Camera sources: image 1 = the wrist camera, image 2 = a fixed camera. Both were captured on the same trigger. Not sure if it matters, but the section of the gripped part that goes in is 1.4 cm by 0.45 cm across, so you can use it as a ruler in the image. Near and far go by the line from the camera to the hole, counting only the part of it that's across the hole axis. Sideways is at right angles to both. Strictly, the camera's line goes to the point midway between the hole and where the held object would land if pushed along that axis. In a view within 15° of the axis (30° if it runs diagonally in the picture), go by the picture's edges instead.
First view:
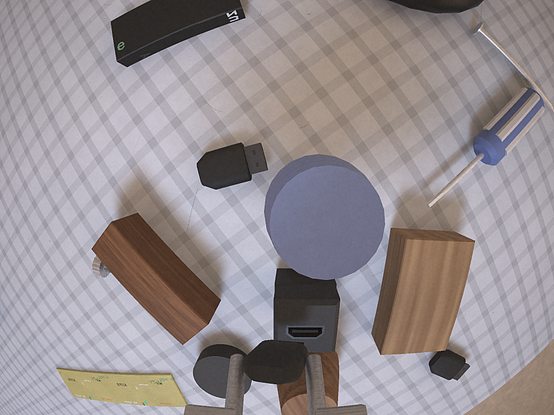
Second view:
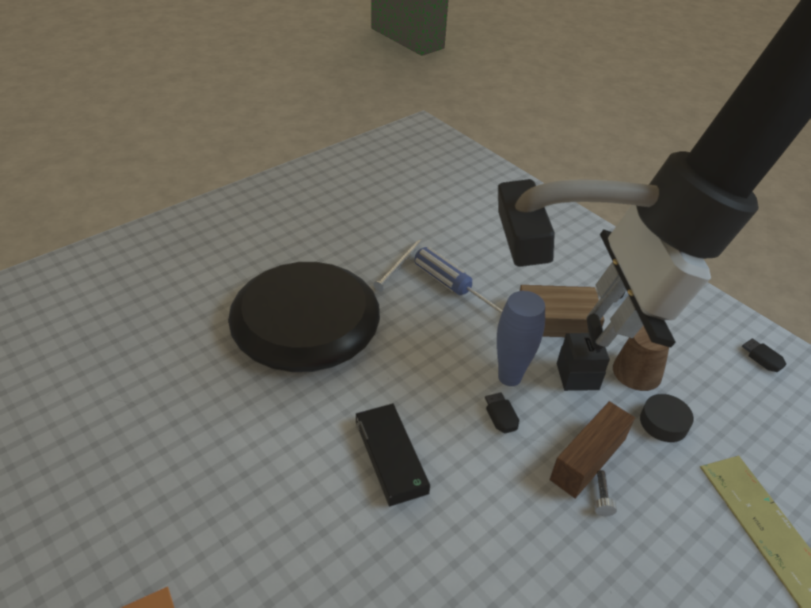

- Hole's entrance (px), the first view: [305, 332]
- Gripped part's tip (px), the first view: [286, 346]
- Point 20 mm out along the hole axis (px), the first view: [306, 360]
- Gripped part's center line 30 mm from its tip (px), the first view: [270, 370]
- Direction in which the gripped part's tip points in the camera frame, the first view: [0.21, 0.19, 0.96]
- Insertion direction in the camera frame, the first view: [0.06, -0.14, 0.99]
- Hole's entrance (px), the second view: [590, 344]
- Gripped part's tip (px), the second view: [597, 344]
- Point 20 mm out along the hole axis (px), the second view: [596, 326]
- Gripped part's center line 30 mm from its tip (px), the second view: [594, 323]
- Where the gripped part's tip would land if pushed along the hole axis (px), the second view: [594, 352]
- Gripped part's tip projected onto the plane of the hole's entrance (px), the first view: [287, 335]
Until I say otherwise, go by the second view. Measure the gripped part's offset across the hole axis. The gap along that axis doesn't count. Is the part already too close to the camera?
Yes
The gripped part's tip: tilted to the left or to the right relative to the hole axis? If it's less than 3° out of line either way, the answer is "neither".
Right
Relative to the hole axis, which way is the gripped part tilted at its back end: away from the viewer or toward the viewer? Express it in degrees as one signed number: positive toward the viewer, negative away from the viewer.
+18
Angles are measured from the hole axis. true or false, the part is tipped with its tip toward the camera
false
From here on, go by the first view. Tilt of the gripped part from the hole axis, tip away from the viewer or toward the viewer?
Away
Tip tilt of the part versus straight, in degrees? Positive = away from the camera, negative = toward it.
+20°
